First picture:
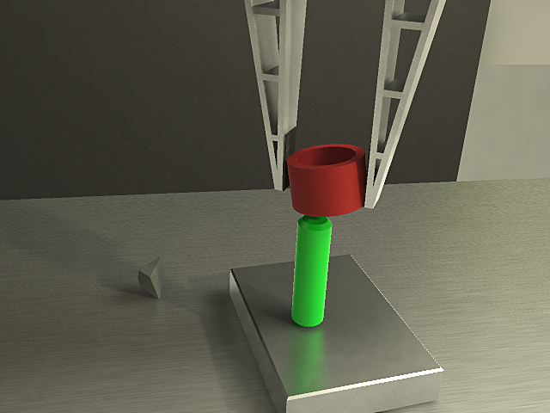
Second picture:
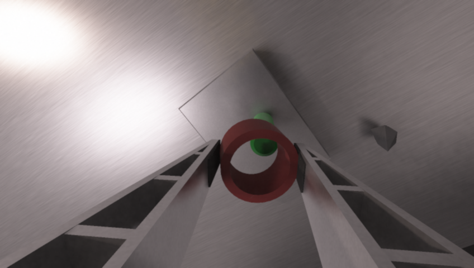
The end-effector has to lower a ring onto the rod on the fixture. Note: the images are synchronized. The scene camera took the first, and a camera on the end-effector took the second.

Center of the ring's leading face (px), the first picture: [329, 201]
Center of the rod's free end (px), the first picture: [315, 218]
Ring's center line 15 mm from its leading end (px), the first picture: [326, 168]
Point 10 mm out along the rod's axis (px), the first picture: [316, 198]
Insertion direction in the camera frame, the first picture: [-0.04, 0.90, 0.43]
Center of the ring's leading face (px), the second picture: [252, 150]
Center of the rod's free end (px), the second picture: [264, 144]
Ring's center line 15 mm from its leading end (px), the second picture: [257, 162]
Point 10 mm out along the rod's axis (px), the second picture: [264, 150]
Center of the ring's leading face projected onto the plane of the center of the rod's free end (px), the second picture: [253, 144]
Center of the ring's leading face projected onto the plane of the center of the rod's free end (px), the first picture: [328, 221]

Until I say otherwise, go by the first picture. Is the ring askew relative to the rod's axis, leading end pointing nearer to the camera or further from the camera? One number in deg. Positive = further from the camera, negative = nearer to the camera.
-3

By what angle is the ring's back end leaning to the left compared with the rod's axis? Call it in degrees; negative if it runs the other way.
10

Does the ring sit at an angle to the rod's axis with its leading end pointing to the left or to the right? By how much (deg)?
10 degrees right

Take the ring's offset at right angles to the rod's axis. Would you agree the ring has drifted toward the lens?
Yes

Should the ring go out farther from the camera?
Yes

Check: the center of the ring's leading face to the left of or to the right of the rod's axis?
Right
